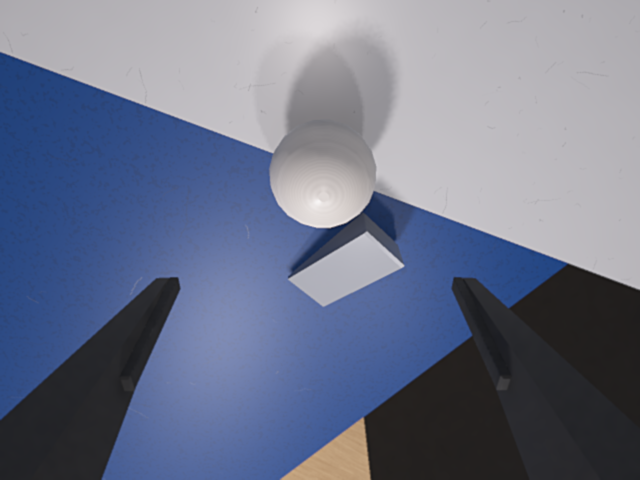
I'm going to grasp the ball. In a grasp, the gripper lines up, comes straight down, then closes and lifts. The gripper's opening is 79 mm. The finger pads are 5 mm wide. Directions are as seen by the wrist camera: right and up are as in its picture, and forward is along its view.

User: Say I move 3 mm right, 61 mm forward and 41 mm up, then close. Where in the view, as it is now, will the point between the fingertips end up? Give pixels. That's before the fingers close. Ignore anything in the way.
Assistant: [324, 173]

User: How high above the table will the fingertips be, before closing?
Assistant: 29 mm

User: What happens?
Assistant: It's held firmly, and lifts cleanly.

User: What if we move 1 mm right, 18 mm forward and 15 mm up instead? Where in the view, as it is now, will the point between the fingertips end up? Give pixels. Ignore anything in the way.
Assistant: [320, 232]

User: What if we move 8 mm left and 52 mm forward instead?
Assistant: [297, 270]
